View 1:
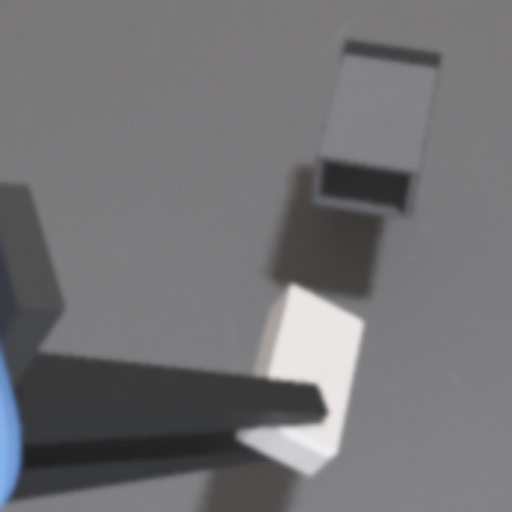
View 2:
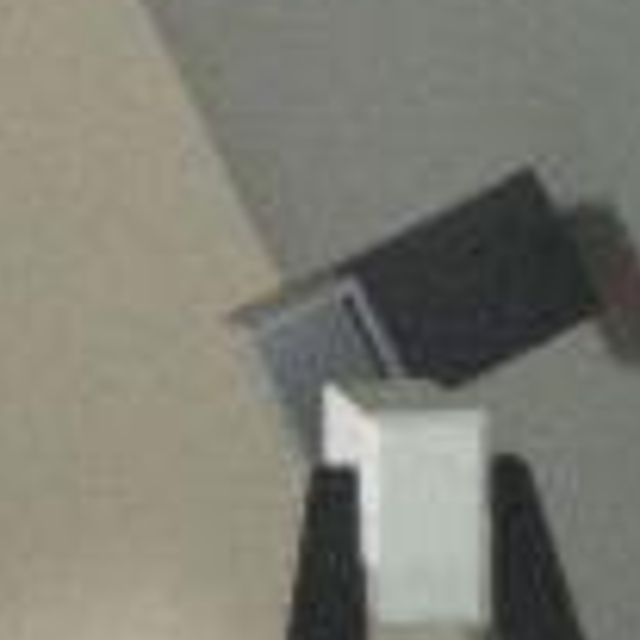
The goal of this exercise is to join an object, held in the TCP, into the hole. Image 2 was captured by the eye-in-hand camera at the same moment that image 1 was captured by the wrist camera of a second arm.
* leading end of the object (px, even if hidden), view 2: (374, 467)
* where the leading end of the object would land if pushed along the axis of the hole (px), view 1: (349, 176)
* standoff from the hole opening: 38 mm
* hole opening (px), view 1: (364, 187)
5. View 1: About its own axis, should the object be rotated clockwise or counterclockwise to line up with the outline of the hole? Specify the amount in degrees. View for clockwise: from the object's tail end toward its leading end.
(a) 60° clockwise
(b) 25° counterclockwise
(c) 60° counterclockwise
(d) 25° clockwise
b
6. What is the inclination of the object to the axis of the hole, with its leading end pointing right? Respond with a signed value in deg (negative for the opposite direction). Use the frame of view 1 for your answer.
0
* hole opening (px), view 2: (339, 388)
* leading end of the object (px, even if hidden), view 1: (317, 312)
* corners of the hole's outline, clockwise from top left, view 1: (323, 160), (411, 174), (404, 214), (318, 200)
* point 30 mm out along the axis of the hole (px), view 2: (371, 413)
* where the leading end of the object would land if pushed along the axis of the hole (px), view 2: (333, 424)
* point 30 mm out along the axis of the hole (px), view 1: (340, 292)
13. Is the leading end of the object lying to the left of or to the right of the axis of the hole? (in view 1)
left
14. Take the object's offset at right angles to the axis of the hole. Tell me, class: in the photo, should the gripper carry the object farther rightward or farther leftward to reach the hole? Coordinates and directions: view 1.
It should carry it farther rightward.
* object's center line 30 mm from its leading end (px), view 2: (424, 519)
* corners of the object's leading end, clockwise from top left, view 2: (335, 391), (412, 388), (413, 541), (335, 544)
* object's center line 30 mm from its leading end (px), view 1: (287, 439)
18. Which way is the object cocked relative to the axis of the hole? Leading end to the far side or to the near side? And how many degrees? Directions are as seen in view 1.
0°
